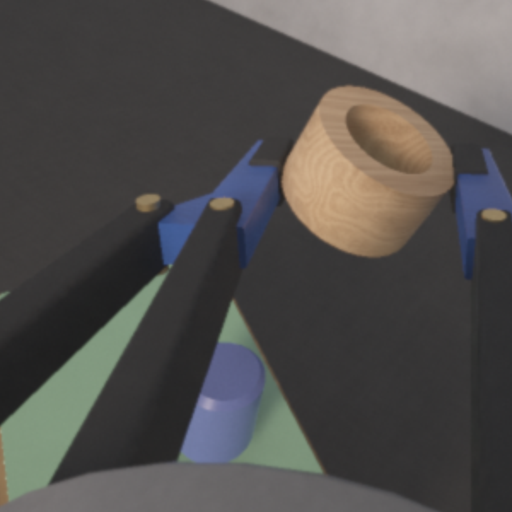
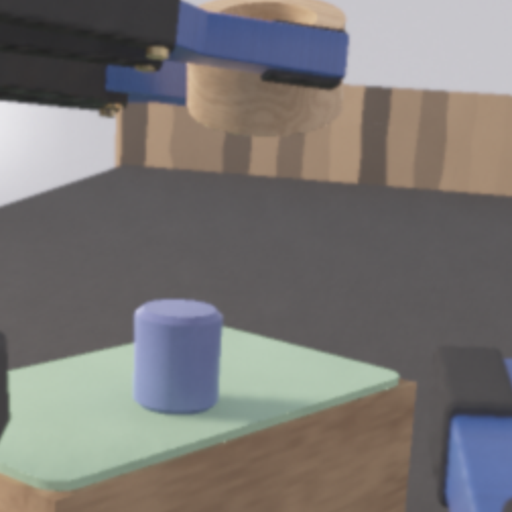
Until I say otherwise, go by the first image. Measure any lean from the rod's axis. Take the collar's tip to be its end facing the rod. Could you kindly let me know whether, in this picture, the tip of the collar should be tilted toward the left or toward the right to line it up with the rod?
The tip should be tilted toward the right.
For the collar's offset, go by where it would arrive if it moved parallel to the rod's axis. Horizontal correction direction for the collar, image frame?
left
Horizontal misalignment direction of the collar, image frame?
right
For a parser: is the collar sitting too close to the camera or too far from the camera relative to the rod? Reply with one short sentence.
It is too far from the camera.
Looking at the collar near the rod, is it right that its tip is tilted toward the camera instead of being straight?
No
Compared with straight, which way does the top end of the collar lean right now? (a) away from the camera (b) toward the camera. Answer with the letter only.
b
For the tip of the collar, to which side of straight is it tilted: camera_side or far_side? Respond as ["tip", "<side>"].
["tip", "far_side"]
